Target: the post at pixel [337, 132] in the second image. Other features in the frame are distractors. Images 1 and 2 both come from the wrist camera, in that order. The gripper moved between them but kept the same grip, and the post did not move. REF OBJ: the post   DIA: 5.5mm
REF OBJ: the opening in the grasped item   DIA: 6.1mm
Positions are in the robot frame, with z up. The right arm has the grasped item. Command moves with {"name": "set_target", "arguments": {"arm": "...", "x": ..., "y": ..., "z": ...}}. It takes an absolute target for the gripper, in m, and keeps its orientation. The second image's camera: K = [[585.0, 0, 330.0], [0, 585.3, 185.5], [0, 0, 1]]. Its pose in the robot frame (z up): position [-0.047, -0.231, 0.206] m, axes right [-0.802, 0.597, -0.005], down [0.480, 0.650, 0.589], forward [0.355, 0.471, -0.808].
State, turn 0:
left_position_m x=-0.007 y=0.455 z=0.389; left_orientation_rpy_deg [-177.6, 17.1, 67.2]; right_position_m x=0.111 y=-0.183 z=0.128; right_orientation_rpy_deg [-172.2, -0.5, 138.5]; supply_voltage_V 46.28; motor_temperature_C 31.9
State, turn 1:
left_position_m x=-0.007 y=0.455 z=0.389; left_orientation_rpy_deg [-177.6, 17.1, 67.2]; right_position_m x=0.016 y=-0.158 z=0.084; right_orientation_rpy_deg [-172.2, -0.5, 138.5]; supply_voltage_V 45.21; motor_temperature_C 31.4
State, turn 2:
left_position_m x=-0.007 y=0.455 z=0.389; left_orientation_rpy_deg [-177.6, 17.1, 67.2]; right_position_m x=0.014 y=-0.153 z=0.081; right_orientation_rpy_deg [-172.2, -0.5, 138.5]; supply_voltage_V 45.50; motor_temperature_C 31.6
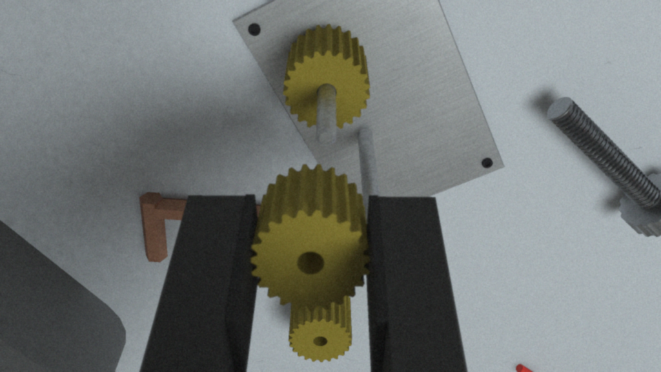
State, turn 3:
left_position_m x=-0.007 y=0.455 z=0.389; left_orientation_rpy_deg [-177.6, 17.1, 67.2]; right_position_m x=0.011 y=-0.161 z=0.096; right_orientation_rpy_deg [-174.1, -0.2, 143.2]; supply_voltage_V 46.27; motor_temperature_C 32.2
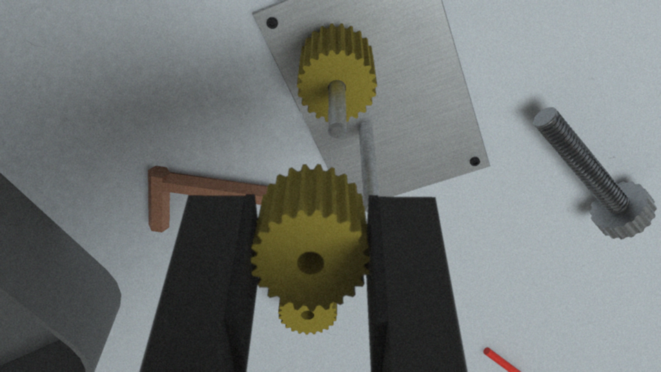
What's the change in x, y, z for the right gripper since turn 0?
x=-0.100 y=0.022 z=-0.032
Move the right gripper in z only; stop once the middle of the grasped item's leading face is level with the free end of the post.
{"name": "set_target", "arguments": {"arm": "right", "x": 0.011, "y": -0.161, "z": 0.066}}
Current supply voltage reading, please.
46.27 V
